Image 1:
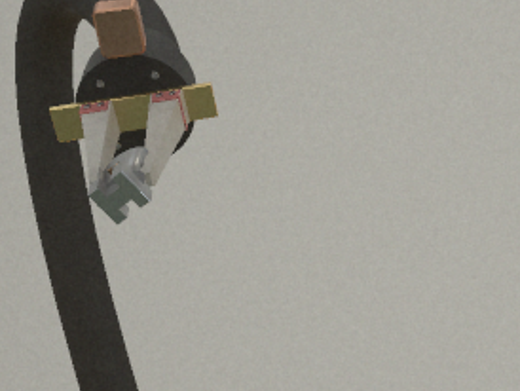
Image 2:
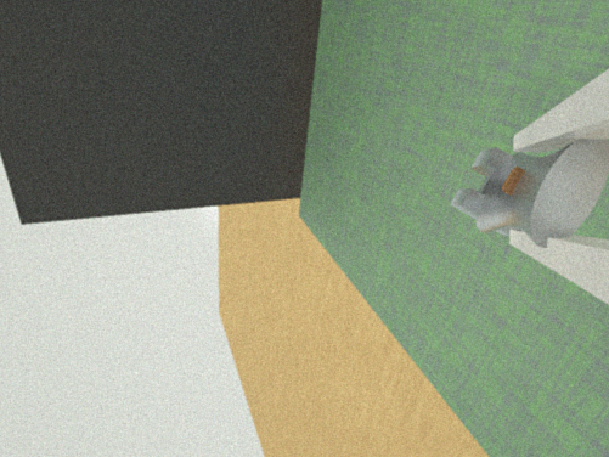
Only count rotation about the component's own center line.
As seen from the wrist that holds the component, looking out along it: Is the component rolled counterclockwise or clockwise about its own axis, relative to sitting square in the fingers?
Clockwise
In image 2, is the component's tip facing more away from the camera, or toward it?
Away
